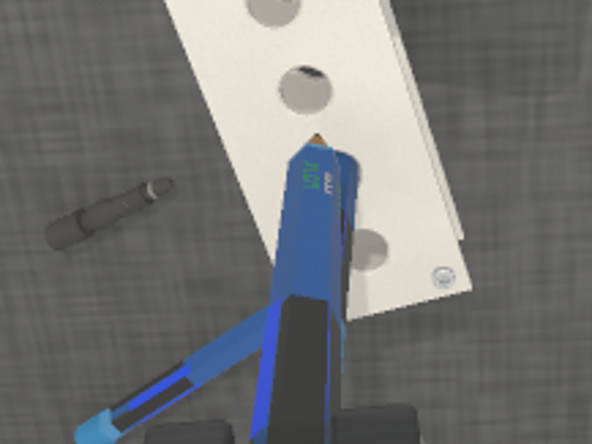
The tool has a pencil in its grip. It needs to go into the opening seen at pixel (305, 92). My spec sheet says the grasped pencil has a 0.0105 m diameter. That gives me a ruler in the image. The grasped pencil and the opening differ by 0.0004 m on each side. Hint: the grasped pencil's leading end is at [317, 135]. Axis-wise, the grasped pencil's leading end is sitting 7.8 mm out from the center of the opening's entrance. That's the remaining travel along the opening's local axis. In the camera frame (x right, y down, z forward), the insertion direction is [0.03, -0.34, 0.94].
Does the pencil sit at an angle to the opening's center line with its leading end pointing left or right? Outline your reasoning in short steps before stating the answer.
Leading end at [317, 135]
50 mm back along its center line: [308, 264]
If it were straight, that would be at [289, 264]
The difference has a component of 18.0 px right
At about 6.37 px/mm, that's 18.0 / 6.37 = 2.8 mm
Its rear end leans asin(2.8 / 50) = 3° that way, so its leading end points left
Answer: left
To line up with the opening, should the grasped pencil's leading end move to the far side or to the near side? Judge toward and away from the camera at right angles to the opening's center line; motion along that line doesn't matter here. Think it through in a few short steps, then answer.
Leading end at [317, 135], opening at [305, 92]
Gap along the axis ≈ 7.8 mm
Pushed straight in, it lands at [320, 121]
Its miss has a component of 24.4 px to the far side
Scale that way ≈ 4.18 px/mm
Offset = 24.4 / 4.18 = 5.8 mm
Answer: near side
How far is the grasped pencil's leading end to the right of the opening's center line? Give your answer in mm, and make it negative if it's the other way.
4.7
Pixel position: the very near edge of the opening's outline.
[311, 69]
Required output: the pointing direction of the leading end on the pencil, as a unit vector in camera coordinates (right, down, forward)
[-0.03, -0.34, 0.94]
